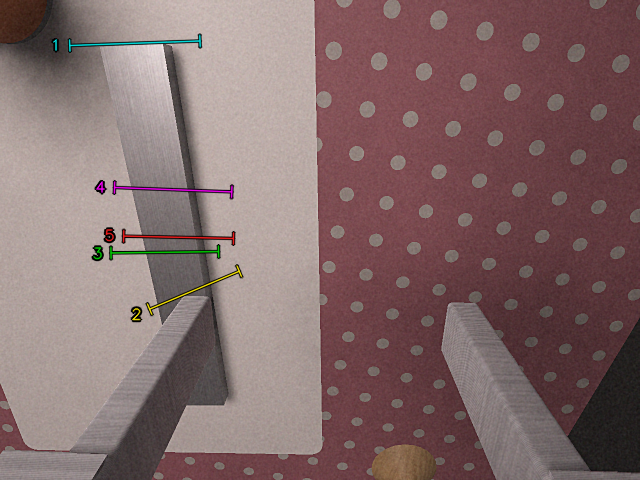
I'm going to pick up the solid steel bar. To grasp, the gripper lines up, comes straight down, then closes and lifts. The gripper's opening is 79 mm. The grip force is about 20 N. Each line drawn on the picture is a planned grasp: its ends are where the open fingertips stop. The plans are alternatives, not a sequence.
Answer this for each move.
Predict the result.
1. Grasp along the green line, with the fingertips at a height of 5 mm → It's held firmly, and lifts cleanly.
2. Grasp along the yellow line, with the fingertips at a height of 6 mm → It swings in the fingers, since they grip too far from its center of mass.
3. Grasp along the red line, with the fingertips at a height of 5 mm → It's held firmly, and lifts cleanly.
